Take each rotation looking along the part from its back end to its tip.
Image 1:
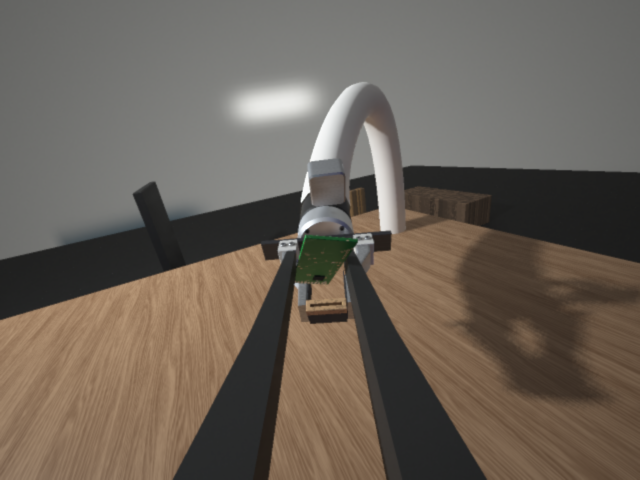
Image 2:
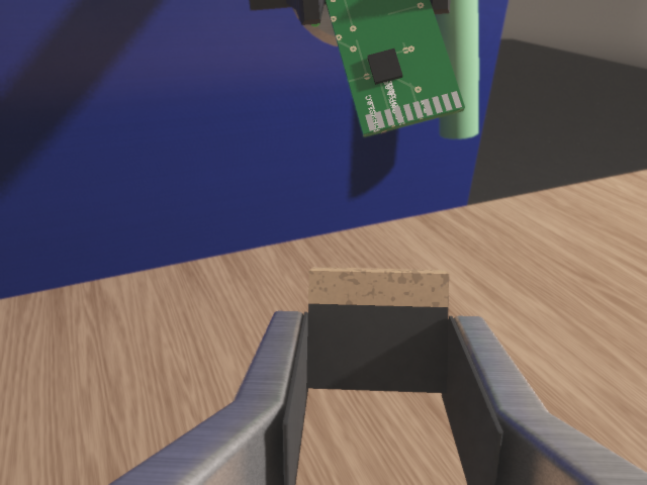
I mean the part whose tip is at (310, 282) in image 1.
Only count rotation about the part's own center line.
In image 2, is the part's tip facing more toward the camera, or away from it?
Toward
